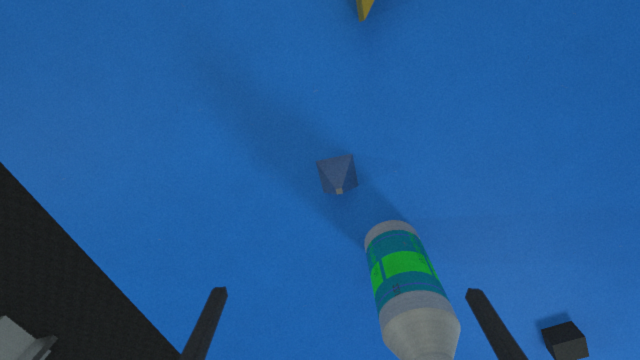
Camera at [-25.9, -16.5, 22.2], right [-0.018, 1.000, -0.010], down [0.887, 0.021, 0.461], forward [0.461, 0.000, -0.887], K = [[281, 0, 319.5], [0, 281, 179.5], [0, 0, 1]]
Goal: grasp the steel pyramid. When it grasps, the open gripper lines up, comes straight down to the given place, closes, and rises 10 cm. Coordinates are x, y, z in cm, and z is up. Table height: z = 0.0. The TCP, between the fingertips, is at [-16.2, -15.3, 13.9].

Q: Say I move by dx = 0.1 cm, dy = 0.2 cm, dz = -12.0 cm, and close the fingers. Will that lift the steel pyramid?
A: No

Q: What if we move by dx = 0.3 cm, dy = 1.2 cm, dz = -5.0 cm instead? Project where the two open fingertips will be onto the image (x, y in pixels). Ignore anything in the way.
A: [273, 225] and [446, 226]

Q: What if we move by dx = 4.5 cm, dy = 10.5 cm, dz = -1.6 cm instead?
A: [437, 329] and [623, 330]

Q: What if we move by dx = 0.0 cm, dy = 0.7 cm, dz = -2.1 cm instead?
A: [255, 256] and [461, 257]

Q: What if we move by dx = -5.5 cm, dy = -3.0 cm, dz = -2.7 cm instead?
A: [158, 144] and [399, 144]

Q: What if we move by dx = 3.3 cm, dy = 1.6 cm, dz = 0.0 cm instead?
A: [268, 340] and [480, 342]

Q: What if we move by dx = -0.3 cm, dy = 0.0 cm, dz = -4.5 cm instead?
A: [250, 222] and [431, 223]

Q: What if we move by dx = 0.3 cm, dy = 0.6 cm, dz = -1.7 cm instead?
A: [252, 267] and [461, 268]
